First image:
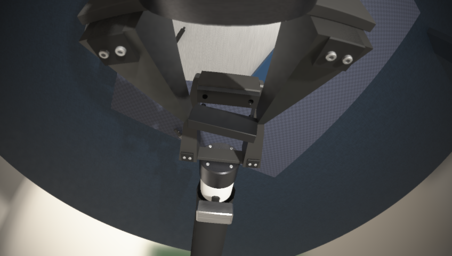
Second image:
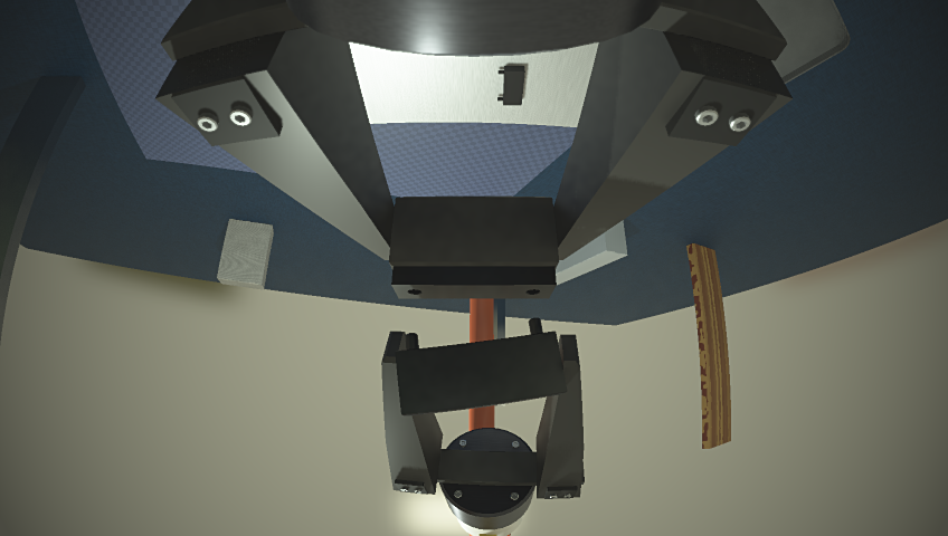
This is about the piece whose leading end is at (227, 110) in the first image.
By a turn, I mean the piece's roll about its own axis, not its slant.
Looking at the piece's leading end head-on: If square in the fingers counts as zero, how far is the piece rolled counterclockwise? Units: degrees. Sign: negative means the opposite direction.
7
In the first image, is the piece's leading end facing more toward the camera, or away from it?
Away
